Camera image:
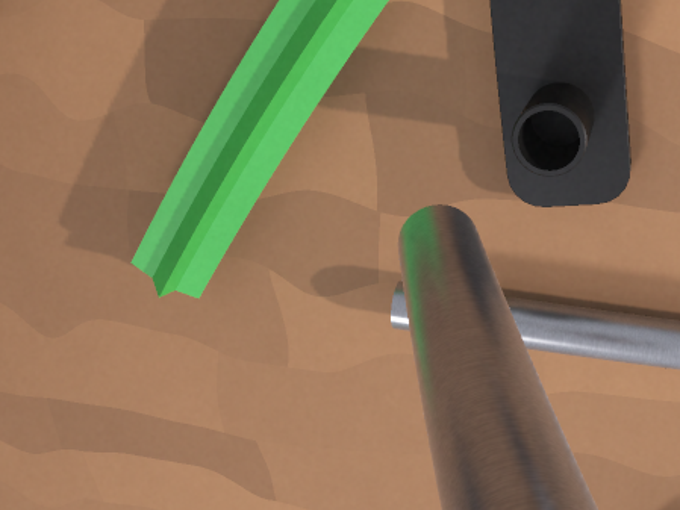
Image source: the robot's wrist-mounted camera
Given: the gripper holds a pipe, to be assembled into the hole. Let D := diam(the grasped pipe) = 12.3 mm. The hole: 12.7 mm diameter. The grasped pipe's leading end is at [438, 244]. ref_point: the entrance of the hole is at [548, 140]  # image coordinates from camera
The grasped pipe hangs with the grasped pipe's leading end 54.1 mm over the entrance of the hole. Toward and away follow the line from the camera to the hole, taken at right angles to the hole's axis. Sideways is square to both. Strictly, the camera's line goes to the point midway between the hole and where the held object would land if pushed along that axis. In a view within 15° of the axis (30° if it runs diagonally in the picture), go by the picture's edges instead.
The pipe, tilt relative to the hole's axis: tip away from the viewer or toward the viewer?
away

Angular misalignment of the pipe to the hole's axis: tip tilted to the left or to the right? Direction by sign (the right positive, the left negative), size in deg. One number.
-15

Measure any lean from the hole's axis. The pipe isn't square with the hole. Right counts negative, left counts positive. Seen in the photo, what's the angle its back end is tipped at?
-15°

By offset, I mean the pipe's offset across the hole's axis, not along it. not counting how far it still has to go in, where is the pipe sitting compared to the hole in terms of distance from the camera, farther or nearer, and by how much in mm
farther, 6.2 mm

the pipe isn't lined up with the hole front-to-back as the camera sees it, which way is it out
back, away from the camera

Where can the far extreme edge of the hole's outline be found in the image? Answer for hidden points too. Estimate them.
[534, 166]

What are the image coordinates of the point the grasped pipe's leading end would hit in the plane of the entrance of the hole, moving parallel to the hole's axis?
[499, 146]

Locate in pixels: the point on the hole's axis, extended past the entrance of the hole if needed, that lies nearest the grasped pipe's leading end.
[505, 236]

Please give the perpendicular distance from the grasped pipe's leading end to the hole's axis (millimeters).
10.3 mm
